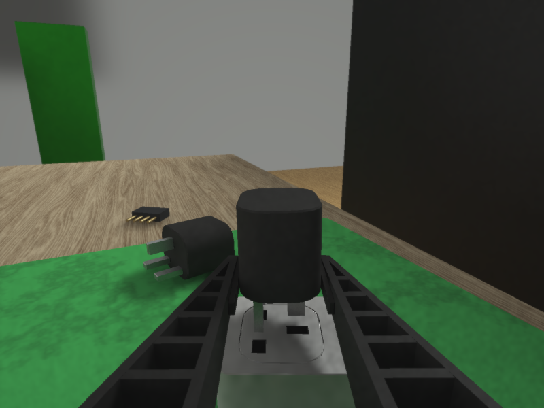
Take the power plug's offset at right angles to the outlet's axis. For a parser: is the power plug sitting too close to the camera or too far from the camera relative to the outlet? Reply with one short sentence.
It is too far from the camera.
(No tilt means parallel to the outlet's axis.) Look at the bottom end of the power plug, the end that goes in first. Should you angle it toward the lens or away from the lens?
away
